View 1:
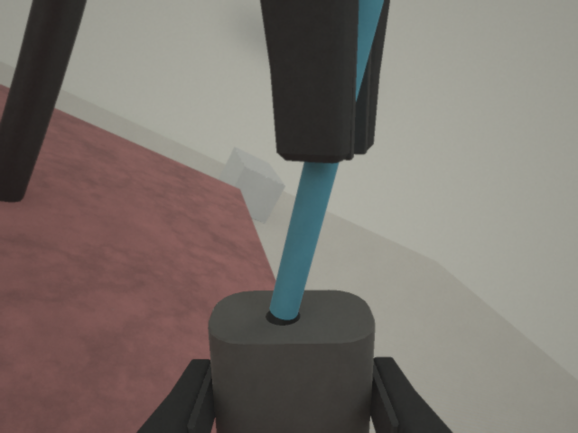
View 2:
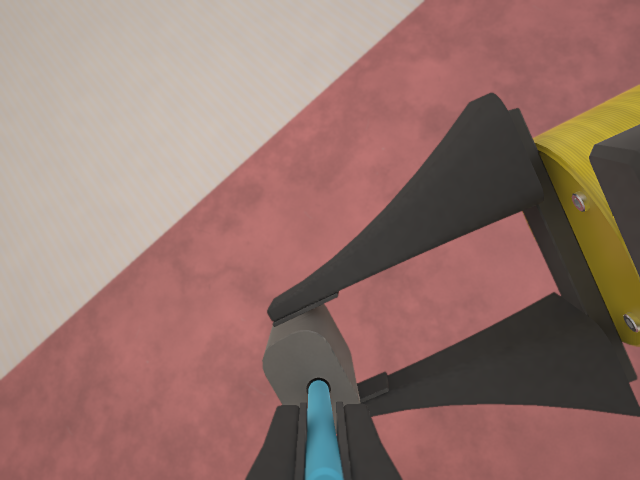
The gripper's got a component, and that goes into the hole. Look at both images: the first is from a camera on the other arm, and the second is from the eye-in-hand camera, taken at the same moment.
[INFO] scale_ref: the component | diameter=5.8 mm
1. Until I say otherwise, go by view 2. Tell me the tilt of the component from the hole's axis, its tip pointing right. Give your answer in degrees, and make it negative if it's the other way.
-1
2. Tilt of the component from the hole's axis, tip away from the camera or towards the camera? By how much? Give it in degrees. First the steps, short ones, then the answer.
If it were straight, the component would be seen about 28° from end-on
It's seen about 13° from end-on
Its back end leans 28 - 13 = 15° towards the camera, so its tip points away from the camera
Answer: away, 15°
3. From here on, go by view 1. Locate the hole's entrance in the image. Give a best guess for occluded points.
[283, 315]
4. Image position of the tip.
[283, 312]
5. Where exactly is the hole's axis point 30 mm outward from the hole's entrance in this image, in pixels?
[280, 168]
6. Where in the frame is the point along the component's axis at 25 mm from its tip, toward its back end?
[311, 200]
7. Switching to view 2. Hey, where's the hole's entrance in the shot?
[318, 389]
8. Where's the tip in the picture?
[318, 390]
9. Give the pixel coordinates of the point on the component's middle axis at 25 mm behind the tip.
[320, 417]
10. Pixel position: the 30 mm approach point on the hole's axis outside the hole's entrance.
[318, 458]
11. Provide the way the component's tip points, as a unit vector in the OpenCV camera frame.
[-0.02, 0.11, 0.99]
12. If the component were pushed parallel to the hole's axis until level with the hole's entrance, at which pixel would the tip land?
[318, 389]
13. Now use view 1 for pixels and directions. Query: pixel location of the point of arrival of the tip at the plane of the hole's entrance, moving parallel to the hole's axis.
[283, 316]
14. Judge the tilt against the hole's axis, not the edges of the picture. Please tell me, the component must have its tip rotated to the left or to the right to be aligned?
To the right.
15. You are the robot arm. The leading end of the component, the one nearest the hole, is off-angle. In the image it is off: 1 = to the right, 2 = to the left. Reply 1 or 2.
2
